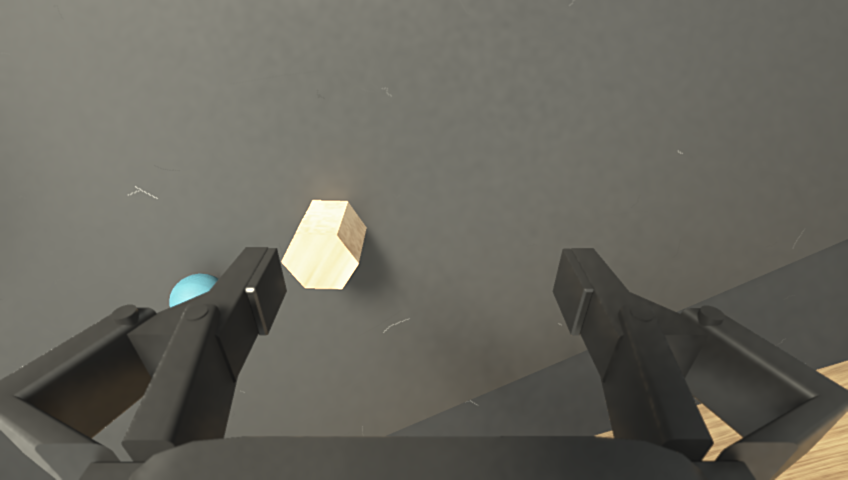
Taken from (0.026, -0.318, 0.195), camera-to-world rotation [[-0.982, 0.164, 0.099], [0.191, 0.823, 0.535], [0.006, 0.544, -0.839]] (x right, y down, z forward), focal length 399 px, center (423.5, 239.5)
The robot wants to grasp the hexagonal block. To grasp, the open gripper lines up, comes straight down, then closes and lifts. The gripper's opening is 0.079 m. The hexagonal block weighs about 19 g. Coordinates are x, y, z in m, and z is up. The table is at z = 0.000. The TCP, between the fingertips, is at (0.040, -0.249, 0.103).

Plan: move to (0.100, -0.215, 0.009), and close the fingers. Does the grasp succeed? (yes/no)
yes

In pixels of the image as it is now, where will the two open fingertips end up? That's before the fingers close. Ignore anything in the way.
(252, 232) and (397, 233)
